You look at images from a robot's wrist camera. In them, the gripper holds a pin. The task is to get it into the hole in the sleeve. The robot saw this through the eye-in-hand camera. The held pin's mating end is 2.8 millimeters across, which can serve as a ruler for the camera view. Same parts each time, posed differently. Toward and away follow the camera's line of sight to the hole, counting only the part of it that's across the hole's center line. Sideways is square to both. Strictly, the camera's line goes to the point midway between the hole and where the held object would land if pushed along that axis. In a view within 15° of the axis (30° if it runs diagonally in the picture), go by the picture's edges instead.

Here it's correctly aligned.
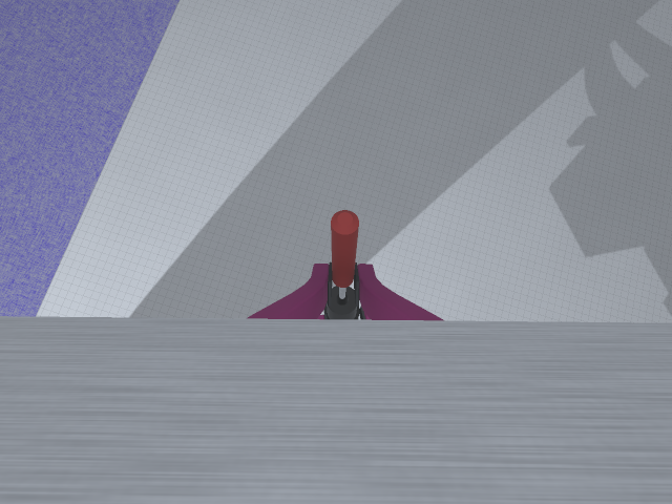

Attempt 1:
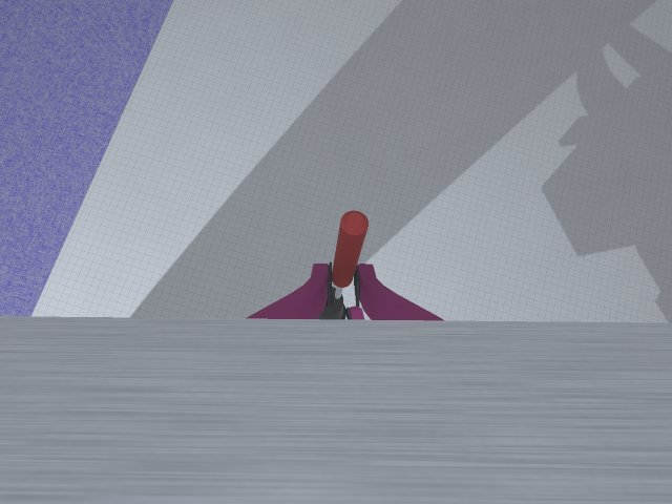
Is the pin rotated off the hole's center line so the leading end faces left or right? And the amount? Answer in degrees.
4° left

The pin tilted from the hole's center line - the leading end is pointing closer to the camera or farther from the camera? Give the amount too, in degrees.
0°
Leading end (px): x=337, y=298
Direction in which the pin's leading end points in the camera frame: [-0.07, 0.43, 0.90]
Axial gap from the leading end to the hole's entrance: 2.8 mm

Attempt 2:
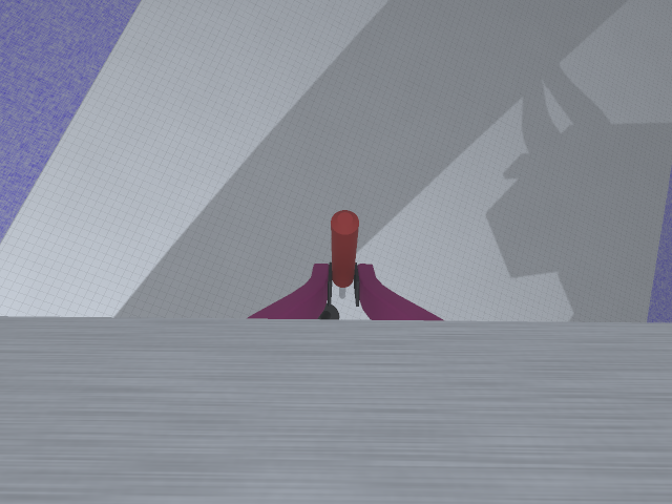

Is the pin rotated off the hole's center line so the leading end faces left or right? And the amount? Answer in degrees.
9° right
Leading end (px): x=342, y=298
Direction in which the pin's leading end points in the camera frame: [0.00, 0.43, 0.90]
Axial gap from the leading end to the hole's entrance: 27.7 mm

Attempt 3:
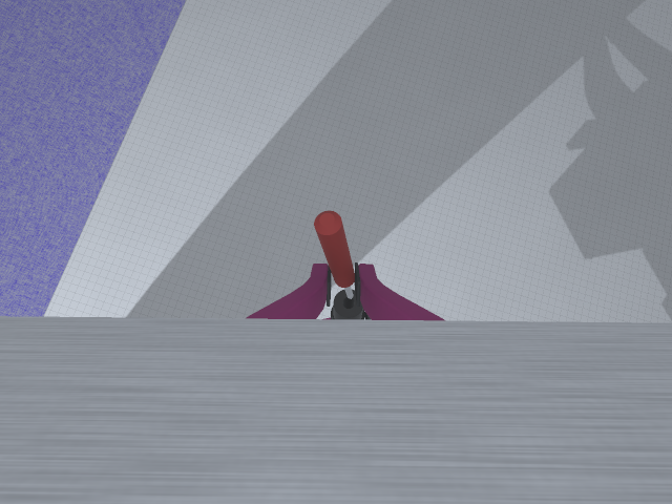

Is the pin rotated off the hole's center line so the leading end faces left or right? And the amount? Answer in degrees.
8° right
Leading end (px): x=351, y=298
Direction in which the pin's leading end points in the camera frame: [0.13, 0.43, 0.89]
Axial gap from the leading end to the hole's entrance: 7.7 mm
